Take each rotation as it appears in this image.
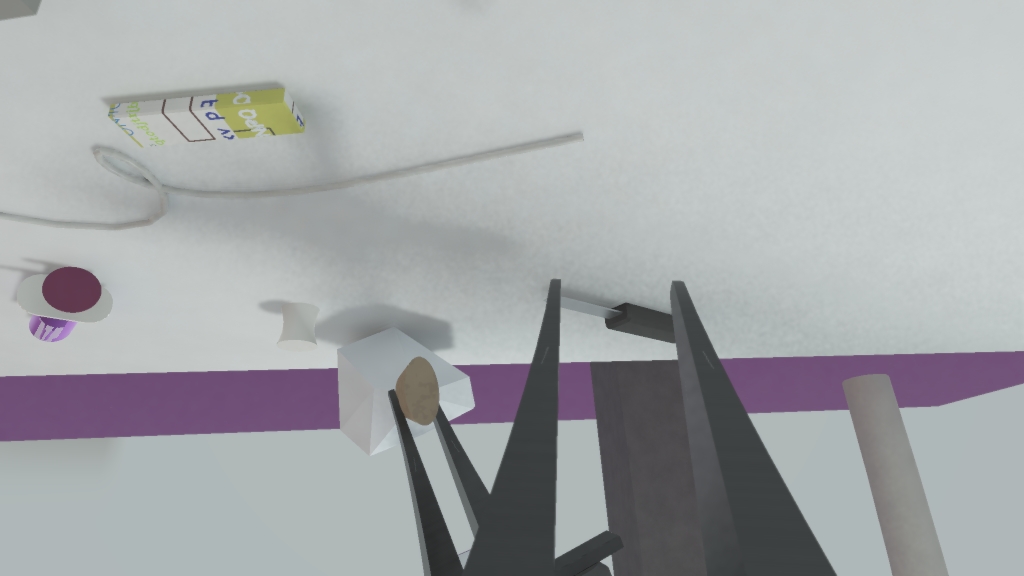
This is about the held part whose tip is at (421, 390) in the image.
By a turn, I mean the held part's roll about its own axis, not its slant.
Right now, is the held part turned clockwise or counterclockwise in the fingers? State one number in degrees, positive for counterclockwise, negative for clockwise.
-14
